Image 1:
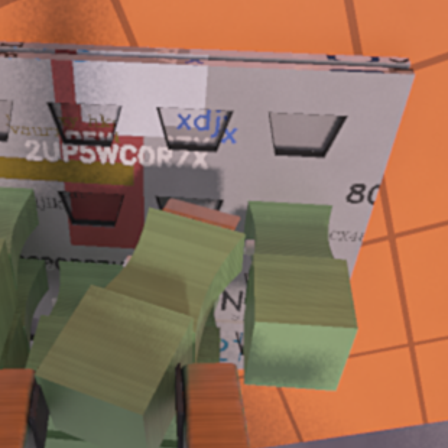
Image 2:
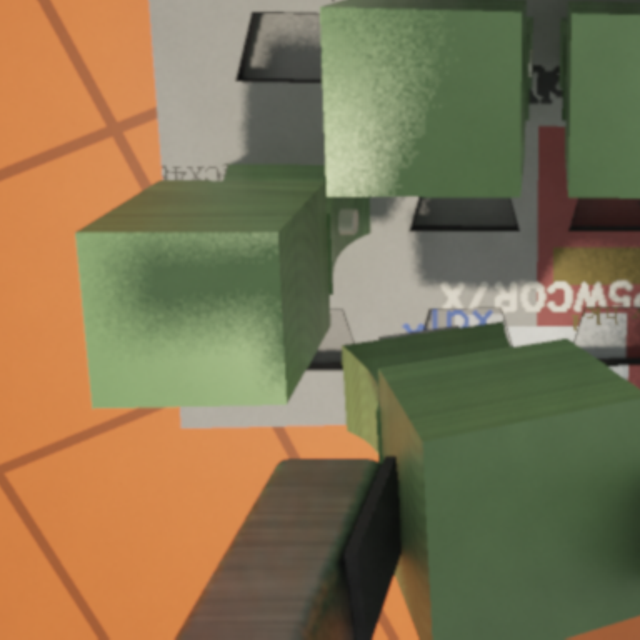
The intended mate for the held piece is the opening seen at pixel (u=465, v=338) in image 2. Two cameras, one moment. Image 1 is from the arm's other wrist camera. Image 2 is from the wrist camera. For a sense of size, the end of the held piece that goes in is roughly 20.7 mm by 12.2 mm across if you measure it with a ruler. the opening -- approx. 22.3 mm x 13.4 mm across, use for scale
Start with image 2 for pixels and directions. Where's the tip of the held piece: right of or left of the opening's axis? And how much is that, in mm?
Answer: 7.5 mm left
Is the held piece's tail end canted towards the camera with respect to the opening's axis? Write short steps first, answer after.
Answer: Tip at (419, 363)
50 mm back along its center line: (499, 468)
If it were straight, that would be at (365, 542)
The difference has a component of 79.9 px towards the camera
At about 7.12 px/mm, that's 79.9 / 7.12 = 11.2 mm
Its tail end leans asin(11.2 / 50) = 13° that way, so its tip points away from the camera
=> yes
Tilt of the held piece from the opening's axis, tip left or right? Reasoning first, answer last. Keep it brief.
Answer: Tip at (419, 363)
50 mm back along its center line: (499, 468)
If it were straight, that would be at (365, 542)
The difference has a component of 112.8 px right
At about 7.92 px/mm, that's 112.8 / 7.92 = 14.2 mm
Its tail end leans asin(14.2 / 50) = 16° that way, so its tip points left
=> left
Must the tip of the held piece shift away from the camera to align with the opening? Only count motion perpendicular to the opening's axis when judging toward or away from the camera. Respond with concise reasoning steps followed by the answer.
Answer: Image 2: tip at (419, 363), opening at (465, 338)
Image 1: tip at (205, 222), opening at (193, 130)
Let g be the gap along the axis, d the offset away from image 2's camera, and s the offset to the right in image 2
s ≈ -7.5 mm
In image 2 it looks 5.6 mm out along the axis: 0.42 g + 0.91 d + 0.04 s = 5.6
In image 1 it looks 24.1 mm out along the axis: 0.49 g - 0.85 d - 0.18 s = 24.1
Solving: g = 32.0 mm, d = -8.3 mm
=> yes
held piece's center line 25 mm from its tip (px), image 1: (169, 286)
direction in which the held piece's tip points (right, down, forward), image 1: [0.42, -0.78, 0.47]
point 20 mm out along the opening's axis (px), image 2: (456, 382)
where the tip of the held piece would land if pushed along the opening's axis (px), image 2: (440, 295)
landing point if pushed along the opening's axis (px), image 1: (208, 160)
